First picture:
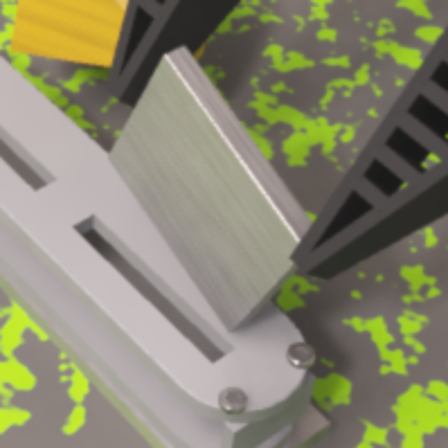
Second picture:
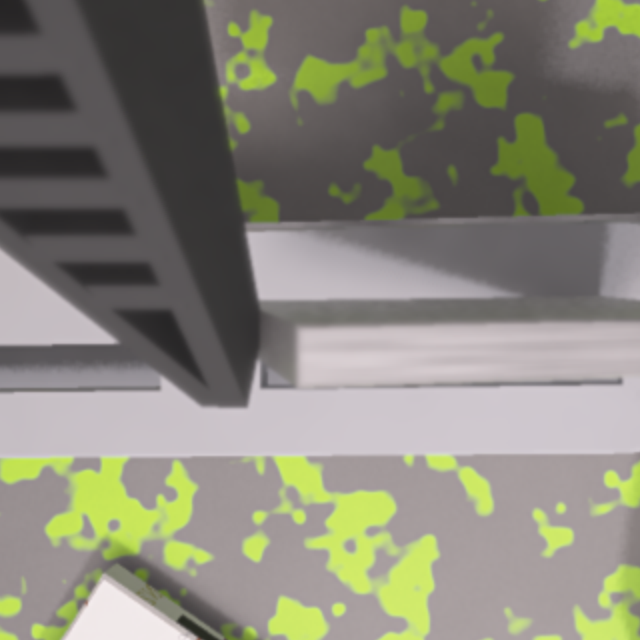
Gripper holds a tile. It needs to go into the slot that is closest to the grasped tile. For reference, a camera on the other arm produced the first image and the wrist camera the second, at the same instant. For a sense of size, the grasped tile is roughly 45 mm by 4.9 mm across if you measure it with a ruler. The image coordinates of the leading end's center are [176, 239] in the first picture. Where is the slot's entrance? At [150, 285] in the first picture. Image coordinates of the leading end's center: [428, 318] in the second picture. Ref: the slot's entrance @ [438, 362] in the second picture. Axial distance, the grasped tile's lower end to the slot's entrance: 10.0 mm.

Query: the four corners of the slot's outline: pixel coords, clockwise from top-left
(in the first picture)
[71, 226], [94, 214], [235, 348], [212, 363]

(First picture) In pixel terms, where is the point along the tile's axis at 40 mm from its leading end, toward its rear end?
[241, 149]

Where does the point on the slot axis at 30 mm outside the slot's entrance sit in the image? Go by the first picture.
[160, 186]

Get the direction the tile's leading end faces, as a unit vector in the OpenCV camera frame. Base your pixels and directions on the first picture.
[-0.28, 0.42, 0.86]

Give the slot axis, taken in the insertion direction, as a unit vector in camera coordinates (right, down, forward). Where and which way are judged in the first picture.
[-0.06, 0.68, 0.73]

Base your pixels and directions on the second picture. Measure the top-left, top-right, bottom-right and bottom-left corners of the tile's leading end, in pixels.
[237, 300], [602, 296], [602, 335], [237, 343]

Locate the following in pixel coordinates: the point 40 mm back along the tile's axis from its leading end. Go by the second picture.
[559, 348]

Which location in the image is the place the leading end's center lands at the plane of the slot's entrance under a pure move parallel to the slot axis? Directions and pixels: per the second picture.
[434, 313]

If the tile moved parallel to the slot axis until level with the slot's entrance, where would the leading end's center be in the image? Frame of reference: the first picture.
[172, 271]

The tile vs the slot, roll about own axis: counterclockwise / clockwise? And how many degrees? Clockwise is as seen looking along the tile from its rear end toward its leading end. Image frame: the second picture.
clockwise, 1°

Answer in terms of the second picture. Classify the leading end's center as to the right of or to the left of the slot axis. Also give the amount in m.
left, 0.0005 m

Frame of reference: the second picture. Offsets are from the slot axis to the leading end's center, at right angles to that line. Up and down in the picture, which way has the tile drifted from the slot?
Up

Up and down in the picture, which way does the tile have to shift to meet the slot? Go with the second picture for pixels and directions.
Down

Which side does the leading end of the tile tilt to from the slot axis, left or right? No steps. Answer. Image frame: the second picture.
left

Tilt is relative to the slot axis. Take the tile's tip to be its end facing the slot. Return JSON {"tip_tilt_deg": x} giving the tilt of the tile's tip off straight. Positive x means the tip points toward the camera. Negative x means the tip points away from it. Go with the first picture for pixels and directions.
{"tip_tilt_deg": -15}

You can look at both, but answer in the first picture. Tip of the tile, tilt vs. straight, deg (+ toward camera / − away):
-15°
